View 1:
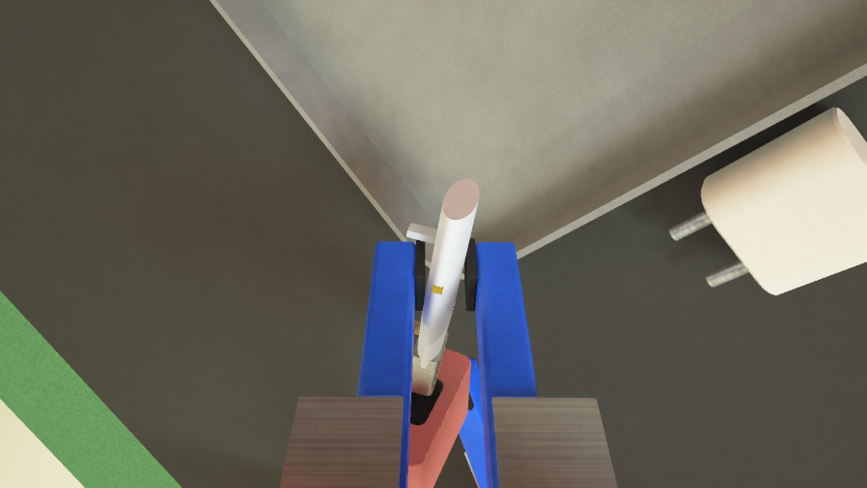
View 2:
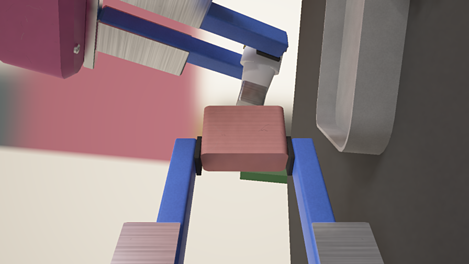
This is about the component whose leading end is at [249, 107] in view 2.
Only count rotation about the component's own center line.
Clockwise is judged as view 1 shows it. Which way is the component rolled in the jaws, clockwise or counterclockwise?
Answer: Clockwise
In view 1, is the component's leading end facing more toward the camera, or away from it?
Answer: Away
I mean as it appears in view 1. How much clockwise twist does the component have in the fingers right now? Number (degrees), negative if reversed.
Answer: 13
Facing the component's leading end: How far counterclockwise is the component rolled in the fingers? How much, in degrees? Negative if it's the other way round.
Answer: 13
